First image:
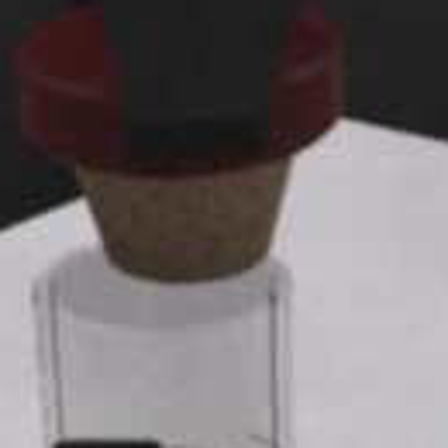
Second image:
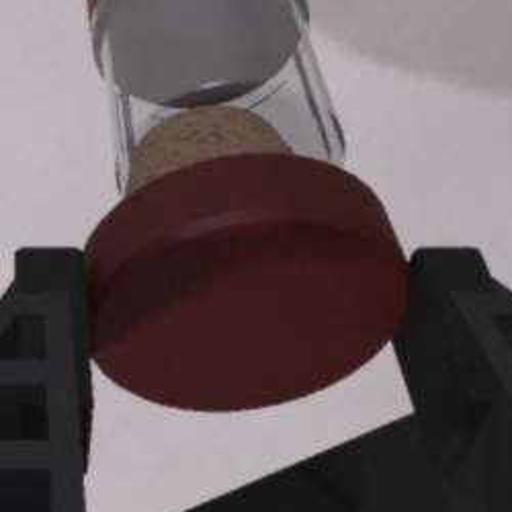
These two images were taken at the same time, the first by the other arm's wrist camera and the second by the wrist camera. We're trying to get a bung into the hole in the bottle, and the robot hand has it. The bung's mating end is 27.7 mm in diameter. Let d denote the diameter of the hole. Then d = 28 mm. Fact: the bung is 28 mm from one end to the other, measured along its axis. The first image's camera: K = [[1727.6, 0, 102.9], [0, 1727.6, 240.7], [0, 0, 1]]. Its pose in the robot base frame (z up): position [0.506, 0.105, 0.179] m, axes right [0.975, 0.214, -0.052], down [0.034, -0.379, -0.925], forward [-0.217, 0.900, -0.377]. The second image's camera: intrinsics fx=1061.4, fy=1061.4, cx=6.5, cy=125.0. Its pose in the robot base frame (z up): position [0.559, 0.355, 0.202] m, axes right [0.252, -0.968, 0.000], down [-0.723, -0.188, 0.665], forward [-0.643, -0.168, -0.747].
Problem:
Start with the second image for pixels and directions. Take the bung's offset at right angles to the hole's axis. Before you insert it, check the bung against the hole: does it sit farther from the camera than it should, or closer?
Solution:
Closer
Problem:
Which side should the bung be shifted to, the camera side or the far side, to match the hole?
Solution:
The far side, 4.8 mm.
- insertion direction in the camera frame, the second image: [0.00, -0.66, 0.75]
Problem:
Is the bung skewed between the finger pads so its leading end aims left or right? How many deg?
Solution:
3 degrees left
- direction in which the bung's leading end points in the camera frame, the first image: [0.06, 0.90, 0.42]
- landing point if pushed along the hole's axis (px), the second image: (202, 149)
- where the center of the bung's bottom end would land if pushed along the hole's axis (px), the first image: (188, 265)
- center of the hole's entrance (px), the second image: (229, 169)
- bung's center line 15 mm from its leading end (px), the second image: (227, 244)
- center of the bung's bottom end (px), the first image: (187, 247)
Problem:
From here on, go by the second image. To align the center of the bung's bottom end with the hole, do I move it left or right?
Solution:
right
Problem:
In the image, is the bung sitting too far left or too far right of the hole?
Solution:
Left
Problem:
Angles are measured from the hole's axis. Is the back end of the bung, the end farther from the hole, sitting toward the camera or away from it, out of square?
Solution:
Away from it
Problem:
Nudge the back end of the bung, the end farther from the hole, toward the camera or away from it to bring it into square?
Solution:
Toward the camera
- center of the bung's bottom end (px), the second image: (204, 162)
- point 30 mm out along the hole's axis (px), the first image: (151, 47)
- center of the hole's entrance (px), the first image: (161, 280)
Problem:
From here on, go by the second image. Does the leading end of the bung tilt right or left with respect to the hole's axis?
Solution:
left
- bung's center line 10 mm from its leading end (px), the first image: (184, 174)
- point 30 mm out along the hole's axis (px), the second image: (268, 342)
